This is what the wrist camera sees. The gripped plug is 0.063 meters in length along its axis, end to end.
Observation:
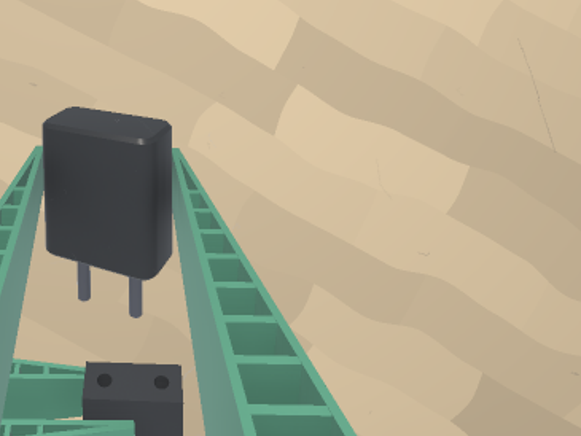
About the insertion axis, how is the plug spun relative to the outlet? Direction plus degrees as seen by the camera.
CW 24°

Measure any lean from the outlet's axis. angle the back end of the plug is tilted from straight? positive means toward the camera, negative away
-10°

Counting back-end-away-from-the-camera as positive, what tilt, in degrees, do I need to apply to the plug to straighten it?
-10 degrees

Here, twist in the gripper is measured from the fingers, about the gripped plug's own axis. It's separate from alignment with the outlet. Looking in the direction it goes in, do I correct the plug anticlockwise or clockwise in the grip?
anticlockwise

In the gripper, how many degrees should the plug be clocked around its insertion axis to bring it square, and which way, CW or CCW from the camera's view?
27° CCW

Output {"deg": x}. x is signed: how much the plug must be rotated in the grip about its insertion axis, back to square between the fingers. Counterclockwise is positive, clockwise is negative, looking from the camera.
{"deg": 27}

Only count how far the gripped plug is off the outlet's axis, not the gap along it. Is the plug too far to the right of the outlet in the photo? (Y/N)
N

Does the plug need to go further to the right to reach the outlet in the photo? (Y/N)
Y

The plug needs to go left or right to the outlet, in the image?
Right

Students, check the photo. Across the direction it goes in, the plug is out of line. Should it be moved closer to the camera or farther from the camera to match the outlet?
Closer

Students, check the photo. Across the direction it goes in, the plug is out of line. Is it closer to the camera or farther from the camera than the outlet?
Farther

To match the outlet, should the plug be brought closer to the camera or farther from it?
Closer
